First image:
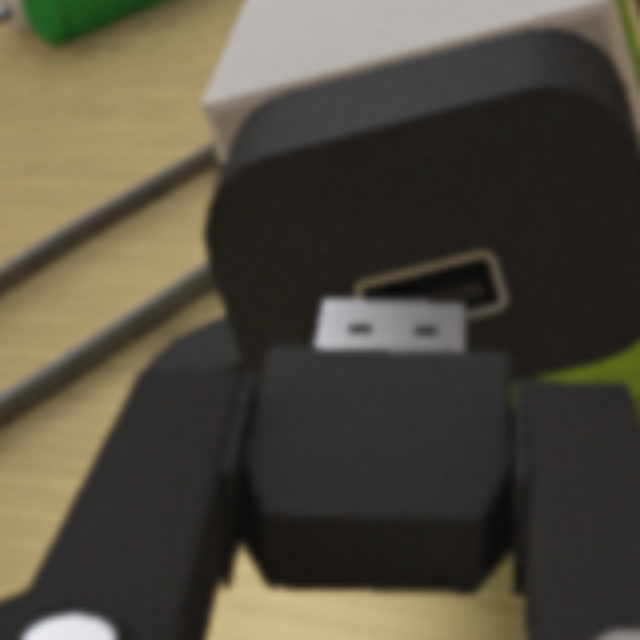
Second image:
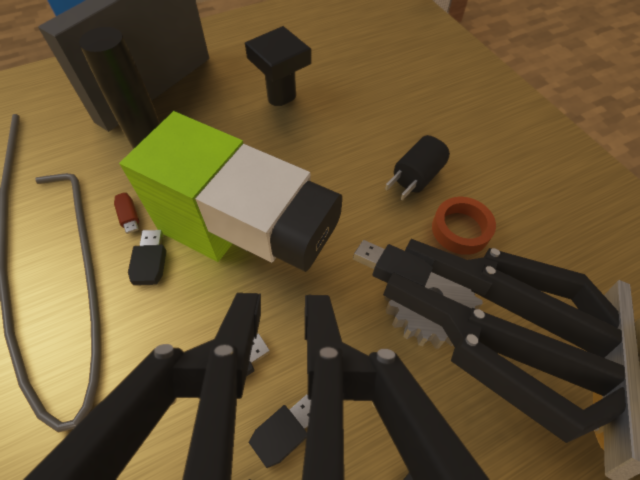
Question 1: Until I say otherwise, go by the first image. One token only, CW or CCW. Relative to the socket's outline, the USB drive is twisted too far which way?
CW
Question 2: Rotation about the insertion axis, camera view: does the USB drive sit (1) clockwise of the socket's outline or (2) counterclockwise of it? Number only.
1
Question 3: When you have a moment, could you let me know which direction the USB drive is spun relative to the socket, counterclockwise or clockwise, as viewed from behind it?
Clockwise
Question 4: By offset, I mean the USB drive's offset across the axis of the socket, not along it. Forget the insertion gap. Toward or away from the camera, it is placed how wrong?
Too much toward the camera
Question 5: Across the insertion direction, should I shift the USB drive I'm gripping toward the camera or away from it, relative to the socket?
I should shift it away from the camera.
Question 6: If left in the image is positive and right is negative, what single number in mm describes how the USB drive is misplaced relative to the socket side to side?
+3 mm
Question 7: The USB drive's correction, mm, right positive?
3 mm
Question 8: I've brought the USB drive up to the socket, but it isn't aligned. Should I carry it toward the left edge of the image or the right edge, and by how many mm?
The right edge, 3 mm
